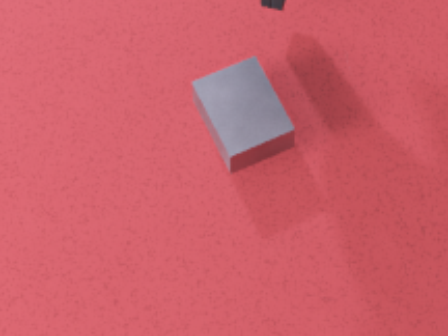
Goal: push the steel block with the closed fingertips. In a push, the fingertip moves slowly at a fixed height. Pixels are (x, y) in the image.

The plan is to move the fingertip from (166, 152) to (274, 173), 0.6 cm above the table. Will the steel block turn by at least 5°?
Yes

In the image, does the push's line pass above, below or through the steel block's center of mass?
Below it

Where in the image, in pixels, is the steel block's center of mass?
(243, 114)

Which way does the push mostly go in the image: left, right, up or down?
right
